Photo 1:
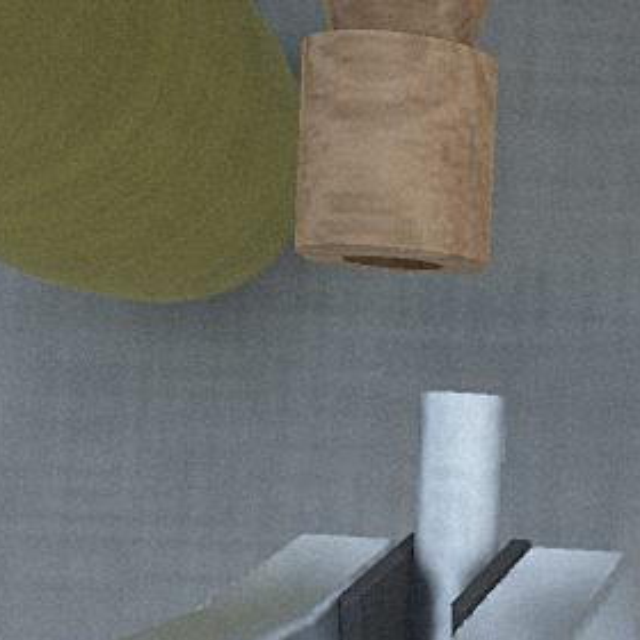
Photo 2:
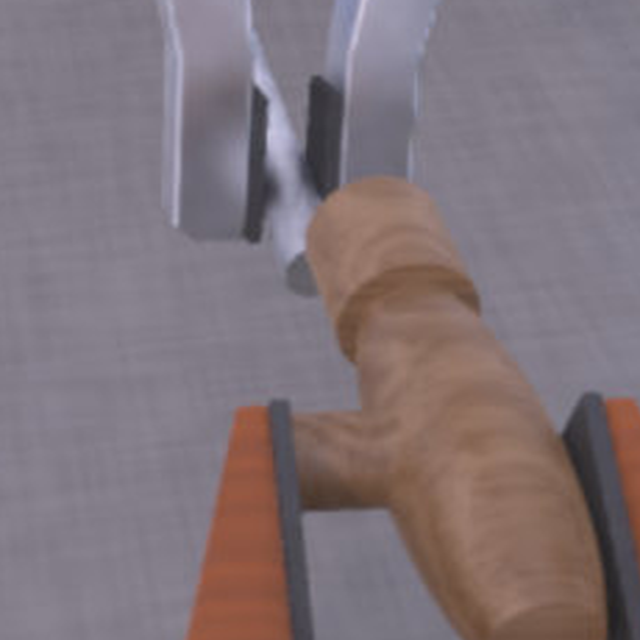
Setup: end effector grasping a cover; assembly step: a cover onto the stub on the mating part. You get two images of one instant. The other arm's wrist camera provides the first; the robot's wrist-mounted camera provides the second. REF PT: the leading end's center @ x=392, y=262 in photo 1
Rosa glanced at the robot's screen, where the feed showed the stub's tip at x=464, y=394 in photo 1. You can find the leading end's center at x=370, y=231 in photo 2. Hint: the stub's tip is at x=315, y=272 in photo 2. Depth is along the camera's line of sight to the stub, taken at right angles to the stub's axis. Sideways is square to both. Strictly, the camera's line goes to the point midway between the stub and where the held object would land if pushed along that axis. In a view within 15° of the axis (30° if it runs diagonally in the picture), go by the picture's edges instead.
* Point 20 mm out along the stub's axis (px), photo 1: x=478, y=85
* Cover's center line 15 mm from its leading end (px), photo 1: x=403, y=9
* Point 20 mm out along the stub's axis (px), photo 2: x=367, y=417
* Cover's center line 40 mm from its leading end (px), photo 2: x=519, y=584
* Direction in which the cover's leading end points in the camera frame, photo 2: [-0.08, -0.62, 0.78]
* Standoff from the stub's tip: 7.3 mm
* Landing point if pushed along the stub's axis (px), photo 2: x=350, y=184
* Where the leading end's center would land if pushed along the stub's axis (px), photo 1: x=387, y=384
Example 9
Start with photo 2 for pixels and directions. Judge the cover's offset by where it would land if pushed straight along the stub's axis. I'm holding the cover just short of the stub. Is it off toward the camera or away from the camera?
It's off toward the camera.
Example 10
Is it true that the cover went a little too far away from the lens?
No
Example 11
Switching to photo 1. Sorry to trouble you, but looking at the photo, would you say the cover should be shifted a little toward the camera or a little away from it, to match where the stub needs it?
away
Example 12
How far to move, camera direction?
8.3 mm away from the camera.
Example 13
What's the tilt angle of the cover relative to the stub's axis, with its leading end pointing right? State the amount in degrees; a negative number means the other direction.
0
